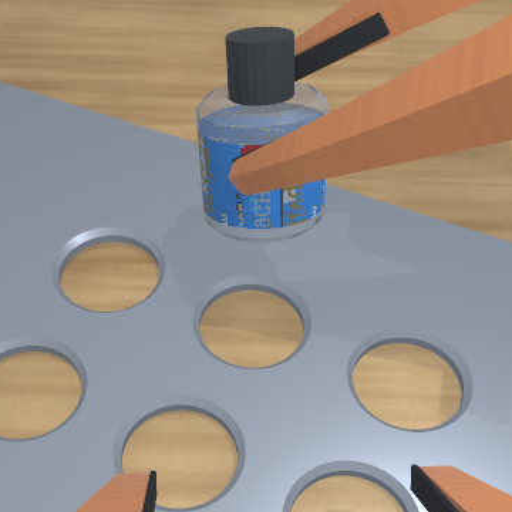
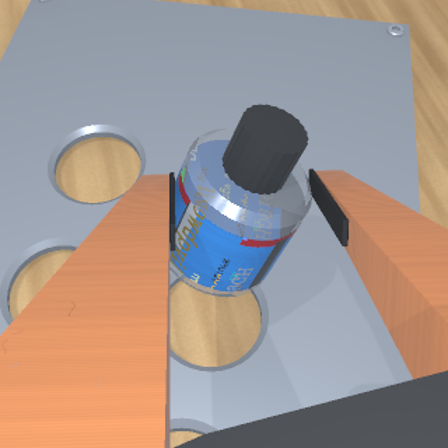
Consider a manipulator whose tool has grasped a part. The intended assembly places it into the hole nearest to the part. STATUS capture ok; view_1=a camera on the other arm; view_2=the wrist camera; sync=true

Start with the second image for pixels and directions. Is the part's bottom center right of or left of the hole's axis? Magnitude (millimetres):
right, 0.1 mm
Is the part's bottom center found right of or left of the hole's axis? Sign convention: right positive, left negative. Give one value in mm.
0.1
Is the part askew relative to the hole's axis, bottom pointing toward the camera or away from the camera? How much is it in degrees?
toward, 10°
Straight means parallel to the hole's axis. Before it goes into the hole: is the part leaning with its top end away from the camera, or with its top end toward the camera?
away
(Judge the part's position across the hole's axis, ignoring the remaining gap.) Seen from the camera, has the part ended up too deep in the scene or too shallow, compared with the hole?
Too shallow
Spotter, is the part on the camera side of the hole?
Yes
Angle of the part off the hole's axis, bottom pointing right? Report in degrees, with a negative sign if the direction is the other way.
-18
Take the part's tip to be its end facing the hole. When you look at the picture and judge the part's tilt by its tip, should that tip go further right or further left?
The tip should go further right.
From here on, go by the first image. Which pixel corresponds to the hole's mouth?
(251, 320)
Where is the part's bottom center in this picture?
(264, 219)
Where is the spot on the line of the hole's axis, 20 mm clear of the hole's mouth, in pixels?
(255, 271)
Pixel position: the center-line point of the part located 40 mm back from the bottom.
(259, 35)
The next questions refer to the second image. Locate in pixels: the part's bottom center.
(210, 249)
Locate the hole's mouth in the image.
(210, 312)
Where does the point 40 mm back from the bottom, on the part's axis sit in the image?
(275, 128)
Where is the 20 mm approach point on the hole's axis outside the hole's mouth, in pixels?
(210, 279)
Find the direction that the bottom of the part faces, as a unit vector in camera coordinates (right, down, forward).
[-0.29, 0.73, 0.62]
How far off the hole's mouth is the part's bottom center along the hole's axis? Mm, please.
38.4 mm
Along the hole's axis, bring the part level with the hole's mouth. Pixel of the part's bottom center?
(210, 316)
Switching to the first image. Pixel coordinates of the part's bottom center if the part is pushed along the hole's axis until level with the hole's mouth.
(256, 321)
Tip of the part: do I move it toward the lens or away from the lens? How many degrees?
Away from the lens, 20°
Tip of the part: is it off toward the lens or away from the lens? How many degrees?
Toward the lens, 20°
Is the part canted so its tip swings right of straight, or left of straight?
Right
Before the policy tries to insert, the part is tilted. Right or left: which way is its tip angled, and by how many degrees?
Right, 5 degrees
